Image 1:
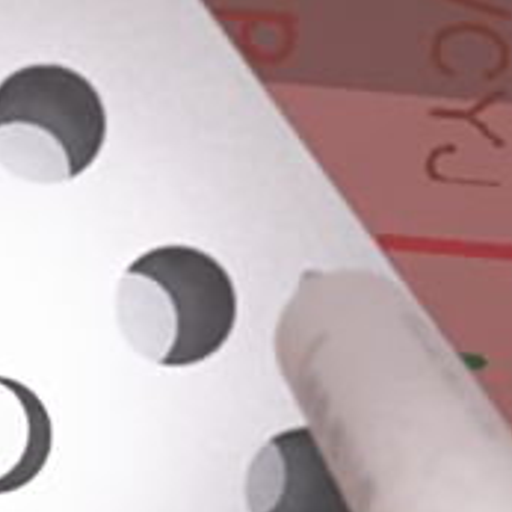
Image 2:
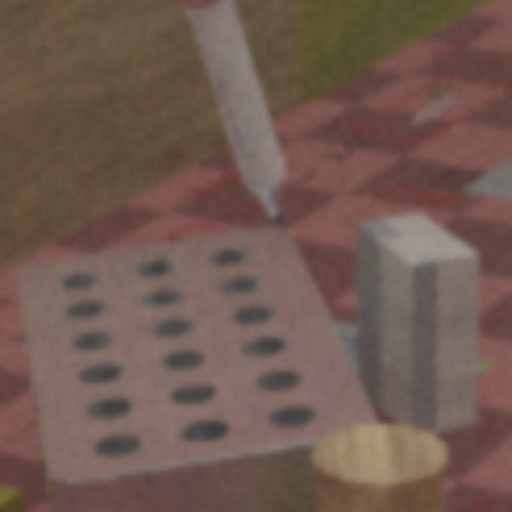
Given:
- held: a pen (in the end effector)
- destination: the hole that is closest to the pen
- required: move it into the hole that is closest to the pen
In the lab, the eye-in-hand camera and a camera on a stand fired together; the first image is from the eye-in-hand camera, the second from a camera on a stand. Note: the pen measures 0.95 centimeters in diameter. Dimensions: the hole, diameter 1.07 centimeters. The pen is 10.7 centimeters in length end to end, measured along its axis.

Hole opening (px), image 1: (175, 305)
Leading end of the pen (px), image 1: (308, 276)
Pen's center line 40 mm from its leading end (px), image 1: (438, 486)
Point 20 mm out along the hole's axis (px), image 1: (206, 294)
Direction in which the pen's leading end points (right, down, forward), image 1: [0.00, -0.29, 0.96]
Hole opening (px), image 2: (278, 380)
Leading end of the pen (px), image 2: (279, 224)
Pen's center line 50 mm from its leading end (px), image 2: (222, 46)
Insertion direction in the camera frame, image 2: [0.11, 0.94, 0.33]
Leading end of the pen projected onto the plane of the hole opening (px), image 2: (297, 382)
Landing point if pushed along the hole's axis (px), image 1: (230, 301)
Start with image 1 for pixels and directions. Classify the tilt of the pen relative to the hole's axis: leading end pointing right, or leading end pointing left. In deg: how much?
0 degrees
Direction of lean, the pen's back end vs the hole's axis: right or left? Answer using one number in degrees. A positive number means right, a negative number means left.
0
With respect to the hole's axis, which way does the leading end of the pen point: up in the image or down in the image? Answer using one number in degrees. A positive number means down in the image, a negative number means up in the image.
-20
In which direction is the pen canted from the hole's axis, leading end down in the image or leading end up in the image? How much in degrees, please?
Up, 20 degrees
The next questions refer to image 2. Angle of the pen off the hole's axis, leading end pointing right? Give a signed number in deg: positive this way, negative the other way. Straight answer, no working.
9
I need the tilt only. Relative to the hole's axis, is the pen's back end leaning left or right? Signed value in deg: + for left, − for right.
9
